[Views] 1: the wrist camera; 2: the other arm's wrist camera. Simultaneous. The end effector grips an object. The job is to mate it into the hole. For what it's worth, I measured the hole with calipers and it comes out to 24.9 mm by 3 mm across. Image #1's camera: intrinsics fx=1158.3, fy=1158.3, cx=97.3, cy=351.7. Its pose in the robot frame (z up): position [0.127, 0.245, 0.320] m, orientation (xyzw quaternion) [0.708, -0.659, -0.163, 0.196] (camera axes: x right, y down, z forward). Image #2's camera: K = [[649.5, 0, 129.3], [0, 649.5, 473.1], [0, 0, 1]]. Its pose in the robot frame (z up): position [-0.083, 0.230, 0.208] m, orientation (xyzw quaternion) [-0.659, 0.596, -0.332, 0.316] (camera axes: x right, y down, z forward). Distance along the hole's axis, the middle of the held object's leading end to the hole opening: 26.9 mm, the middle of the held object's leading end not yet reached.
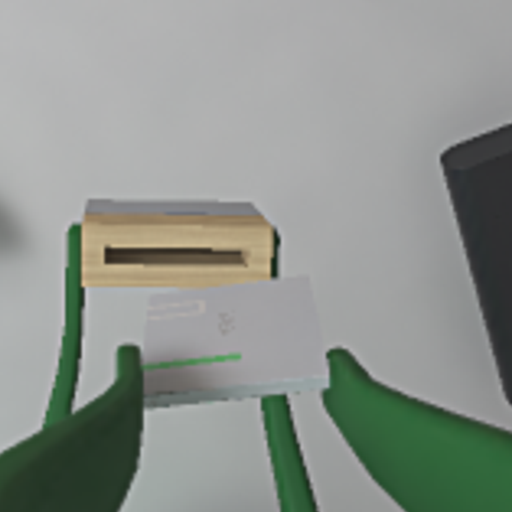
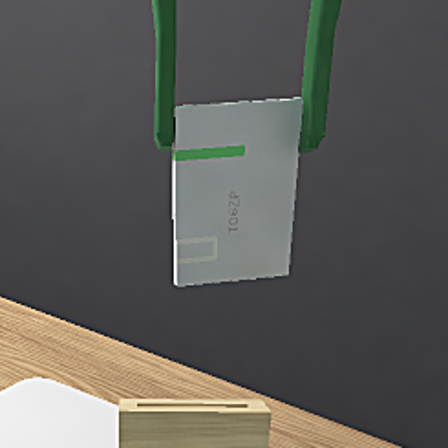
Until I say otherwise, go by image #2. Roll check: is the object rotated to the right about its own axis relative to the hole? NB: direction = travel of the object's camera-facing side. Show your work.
Across its leading end, its midline runs from [175, 285] to [286, 274]
Matched to the hole, that would run from [173, 282] to [289, 276]
So it's rolled about 10° to the right
=> Yes
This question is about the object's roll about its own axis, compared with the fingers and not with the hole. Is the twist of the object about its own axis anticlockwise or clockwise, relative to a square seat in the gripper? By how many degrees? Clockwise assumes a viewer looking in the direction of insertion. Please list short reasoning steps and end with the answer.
Across its leading end, its midline runs from [175, 285] to [286, 274]
Square in the fingers, that would run from [173, 282] to [289, 276]
So it's rolled about 10° anticlockwise
=> Anticlockwise, 10°
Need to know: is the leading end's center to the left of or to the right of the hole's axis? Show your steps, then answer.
Leading end at [231, 279], hole at [193, 405]
Gap along the axis ≈ 26.9 mm
Pushed straight in, it lands at [223, 406]
Its miss has a component of 30.2 px to the right
Scale that way ≈ 4.53 px/mm
Offset = 30.2 / 4.53 = 6.7 mm
=> Right
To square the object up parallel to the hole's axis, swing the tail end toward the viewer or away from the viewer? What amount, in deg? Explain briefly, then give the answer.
If it were straight, the object would be seen about 86° from end-on
It's seen about 74° from end-on
Its tail end leans 86 - 74 = 12° toward the viewer, so its leading end points away from the viewer
=> Away, 12°
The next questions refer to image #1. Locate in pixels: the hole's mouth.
[176, 256]
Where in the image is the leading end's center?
[229, 290]
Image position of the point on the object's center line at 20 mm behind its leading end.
[232, 350]
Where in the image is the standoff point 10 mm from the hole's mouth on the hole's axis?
[179, 267]
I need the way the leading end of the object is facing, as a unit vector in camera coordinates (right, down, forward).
[0.08, -0.45, 0.89]
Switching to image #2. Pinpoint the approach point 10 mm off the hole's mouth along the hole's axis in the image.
[195, 360]
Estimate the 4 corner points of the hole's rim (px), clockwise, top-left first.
[136, 402], [247, 404], [250, 407], [137, 406]
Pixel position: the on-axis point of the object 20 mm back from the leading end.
[235, 174]
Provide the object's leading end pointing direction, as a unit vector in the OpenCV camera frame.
[0.05, 0.84, 0.54]
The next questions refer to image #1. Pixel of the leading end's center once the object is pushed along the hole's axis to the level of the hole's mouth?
[214, 259]
